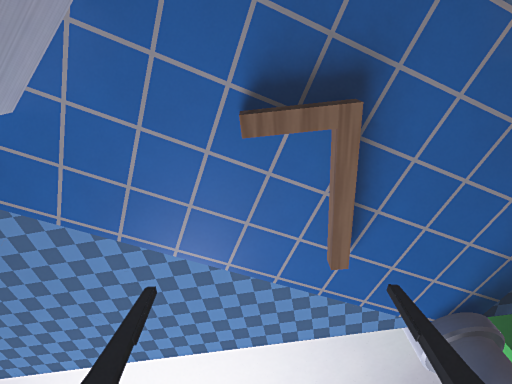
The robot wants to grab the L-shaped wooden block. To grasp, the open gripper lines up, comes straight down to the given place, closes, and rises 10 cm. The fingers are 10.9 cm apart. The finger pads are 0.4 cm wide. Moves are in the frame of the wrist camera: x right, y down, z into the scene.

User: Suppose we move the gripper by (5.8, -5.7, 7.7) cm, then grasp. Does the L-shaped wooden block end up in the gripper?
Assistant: Yes

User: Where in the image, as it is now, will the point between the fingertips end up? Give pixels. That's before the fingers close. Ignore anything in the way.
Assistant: (341, 176)

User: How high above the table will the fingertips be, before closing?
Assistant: 0.6 cm

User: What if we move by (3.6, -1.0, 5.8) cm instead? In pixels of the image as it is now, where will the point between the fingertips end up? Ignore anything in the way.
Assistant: (318, 242)

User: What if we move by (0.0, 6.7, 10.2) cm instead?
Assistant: (265, 321)
